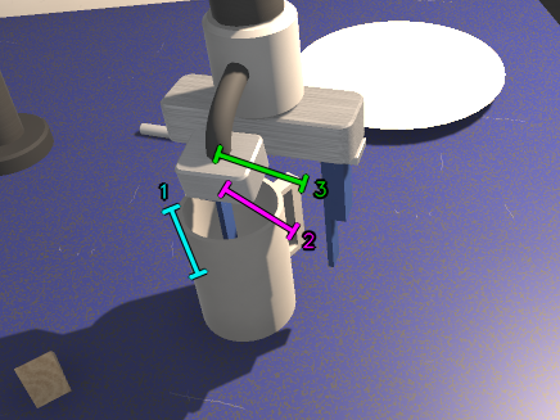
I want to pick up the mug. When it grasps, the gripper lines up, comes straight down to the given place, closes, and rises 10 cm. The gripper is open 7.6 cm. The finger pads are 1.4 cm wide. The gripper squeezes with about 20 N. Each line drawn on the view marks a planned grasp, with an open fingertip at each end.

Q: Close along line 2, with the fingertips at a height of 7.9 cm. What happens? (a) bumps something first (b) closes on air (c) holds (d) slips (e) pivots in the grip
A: c
